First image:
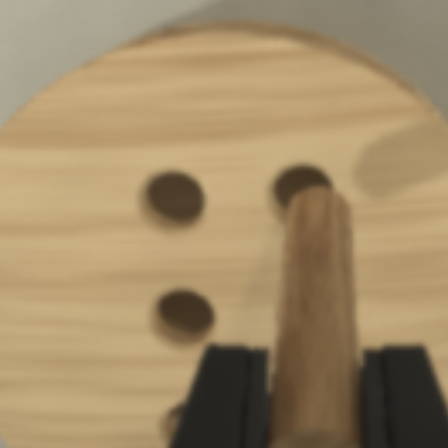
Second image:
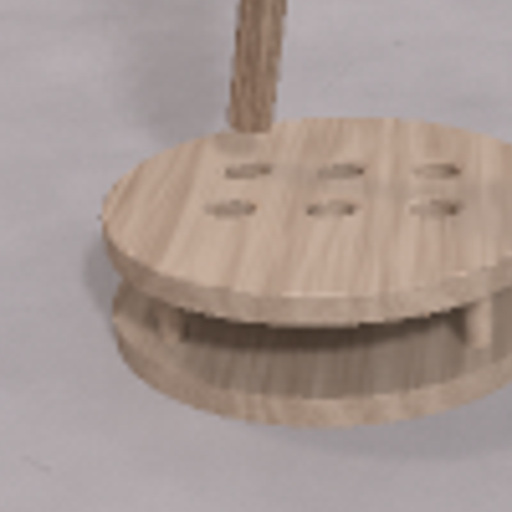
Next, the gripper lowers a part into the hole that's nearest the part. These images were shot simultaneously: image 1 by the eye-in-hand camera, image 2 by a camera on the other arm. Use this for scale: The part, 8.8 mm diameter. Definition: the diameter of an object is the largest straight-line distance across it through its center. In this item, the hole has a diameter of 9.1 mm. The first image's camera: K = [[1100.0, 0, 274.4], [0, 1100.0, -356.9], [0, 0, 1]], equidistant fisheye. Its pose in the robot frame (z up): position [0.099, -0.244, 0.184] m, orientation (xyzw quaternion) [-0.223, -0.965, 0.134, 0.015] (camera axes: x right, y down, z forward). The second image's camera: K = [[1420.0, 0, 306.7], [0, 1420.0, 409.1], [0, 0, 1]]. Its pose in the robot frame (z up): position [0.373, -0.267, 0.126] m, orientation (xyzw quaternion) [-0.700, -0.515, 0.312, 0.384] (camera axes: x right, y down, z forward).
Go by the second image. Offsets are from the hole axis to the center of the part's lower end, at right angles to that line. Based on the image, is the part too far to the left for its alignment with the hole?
No
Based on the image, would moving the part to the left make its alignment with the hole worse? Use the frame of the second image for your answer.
No
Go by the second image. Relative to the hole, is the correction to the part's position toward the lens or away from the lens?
Toward the lens
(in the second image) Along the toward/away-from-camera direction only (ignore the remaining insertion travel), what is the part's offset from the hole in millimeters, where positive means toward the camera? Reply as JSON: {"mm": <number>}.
{"mm": -1.9}
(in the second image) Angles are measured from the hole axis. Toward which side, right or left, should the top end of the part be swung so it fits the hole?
left
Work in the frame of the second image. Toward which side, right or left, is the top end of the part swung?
right
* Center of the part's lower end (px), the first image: (318, 215)
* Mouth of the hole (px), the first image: (303, 195)
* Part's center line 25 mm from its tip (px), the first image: (317, 300)
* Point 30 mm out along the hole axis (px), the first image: (301, 252)
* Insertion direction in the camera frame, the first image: [0.03, 0.26, 0.96]
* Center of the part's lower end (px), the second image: (249, 125)
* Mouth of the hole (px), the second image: (245, 169)
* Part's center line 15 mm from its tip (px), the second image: (257, 50)
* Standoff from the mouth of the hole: 8.2 mm
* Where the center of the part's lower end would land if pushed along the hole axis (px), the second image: (252, 165)
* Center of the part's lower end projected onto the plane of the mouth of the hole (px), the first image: (318, 201)
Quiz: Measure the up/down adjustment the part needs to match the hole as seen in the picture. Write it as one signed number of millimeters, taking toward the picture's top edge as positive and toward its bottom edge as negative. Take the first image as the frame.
+0.9 mm
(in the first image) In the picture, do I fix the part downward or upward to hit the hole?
Fix it upward in the picture.
